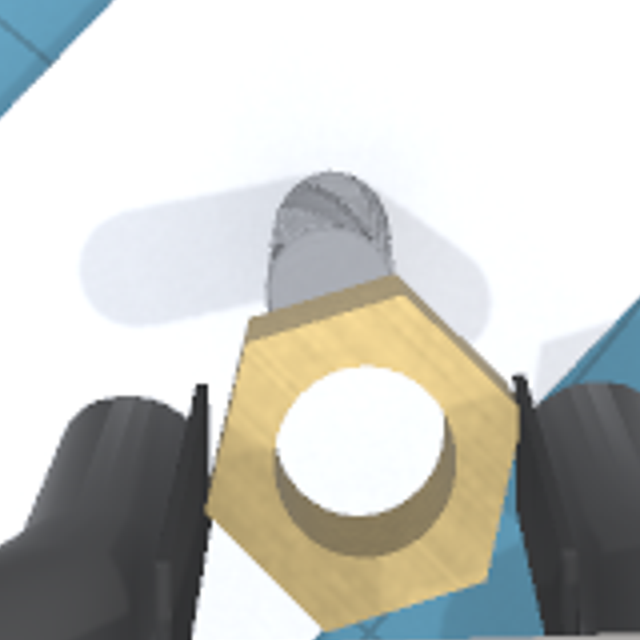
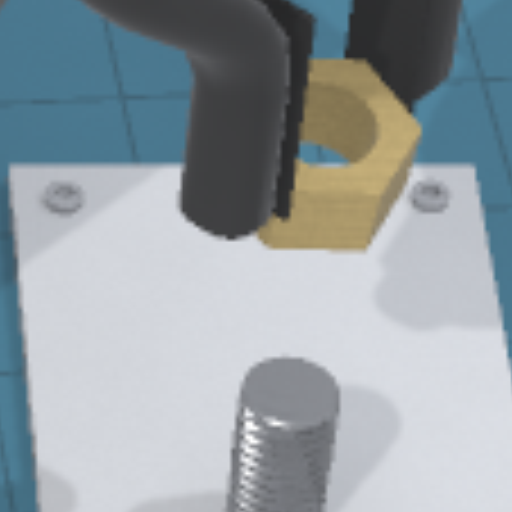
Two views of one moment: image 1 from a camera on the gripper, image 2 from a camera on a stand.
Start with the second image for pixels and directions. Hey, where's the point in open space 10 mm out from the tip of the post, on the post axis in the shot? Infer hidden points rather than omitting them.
(301, 317)
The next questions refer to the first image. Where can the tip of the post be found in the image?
(330, 291)
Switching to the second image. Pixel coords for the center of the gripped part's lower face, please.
(307, 184)
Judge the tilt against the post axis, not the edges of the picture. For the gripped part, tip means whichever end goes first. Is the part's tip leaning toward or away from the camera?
It's leaning away from the camera.
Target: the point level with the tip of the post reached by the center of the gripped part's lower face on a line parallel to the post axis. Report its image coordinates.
(278, 400)
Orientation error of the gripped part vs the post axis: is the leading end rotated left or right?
Left
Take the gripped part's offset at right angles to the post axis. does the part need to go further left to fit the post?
no
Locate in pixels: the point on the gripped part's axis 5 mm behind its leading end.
(316, 149)
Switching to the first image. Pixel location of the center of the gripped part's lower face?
(359, 426)
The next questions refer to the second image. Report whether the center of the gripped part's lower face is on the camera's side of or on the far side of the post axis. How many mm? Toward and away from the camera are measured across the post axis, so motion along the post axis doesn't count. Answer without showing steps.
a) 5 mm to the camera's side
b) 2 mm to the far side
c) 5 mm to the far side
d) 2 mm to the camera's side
d
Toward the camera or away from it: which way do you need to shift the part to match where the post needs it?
Away
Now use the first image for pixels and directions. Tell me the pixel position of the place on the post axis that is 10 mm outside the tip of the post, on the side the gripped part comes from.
(329, 331)
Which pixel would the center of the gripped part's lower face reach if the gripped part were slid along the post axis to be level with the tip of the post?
(356, 291)
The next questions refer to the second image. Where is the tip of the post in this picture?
(291, 390)
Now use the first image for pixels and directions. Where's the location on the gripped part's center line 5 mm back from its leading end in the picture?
(362, 446)
